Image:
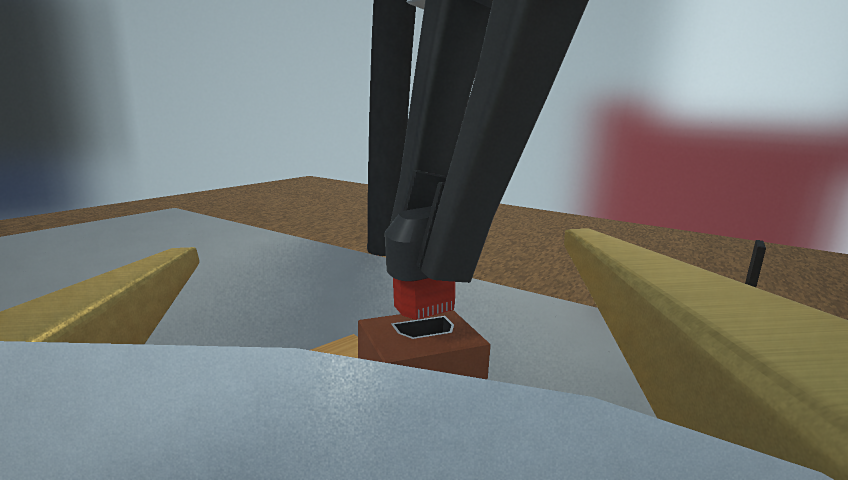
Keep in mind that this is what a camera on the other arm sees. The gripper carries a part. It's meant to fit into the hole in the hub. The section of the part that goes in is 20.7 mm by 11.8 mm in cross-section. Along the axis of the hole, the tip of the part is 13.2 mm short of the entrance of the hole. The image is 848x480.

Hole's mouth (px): (425, 327)
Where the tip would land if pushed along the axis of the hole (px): (426, 341)
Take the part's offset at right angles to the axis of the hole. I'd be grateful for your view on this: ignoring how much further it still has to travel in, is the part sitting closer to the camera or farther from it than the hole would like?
closer
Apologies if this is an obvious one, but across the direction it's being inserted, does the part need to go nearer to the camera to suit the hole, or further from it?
further
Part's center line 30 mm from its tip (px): (426, 227)
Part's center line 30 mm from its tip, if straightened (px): (431, 224)
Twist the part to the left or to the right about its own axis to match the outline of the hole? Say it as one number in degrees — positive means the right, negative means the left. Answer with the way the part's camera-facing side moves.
-3
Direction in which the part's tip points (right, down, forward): [0.02, 0.93, 0.37]
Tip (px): (427, 307)
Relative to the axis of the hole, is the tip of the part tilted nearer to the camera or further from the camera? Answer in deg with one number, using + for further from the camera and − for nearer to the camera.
6
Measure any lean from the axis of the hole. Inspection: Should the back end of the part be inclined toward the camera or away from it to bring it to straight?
The back end should be inclined 6° away from the camera.
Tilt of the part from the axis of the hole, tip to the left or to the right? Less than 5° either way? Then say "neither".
neither
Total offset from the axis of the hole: 11.0 mm
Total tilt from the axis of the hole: 7°
